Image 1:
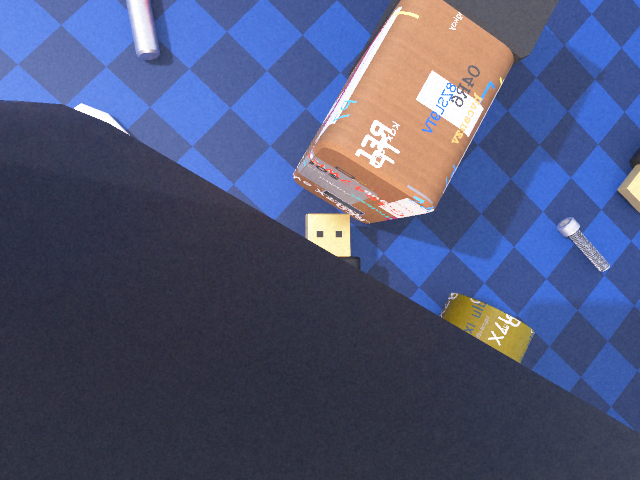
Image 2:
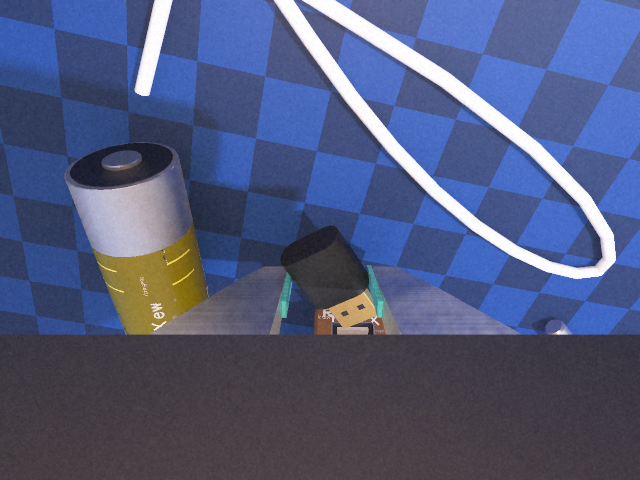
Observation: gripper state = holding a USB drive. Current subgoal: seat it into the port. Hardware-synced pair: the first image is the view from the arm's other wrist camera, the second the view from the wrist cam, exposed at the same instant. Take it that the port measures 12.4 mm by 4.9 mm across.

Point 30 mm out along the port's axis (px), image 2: (357, 250)
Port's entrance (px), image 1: (343, 202)
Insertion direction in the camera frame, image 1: [0.49, -0.87, 0.11]
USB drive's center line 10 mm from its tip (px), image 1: (327, 249)
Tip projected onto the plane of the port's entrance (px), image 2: (360, 328)
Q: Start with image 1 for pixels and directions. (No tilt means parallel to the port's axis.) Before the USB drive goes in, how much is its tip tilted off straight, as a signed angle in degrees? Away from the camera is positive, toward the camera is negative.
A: -5°
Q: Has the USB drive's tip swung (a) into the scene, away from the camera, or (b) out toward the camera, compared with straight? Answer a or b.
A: b
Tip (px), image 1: (327, 214)
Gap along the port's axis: 0.50 cm
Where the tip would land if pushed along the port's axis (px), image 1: (336, 198)
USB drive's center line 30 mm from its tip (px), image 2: (309, 247)
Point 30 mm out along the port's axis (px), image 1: (290, 296)
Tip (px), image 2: (361, 317)
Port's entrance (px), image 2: (352, 328)
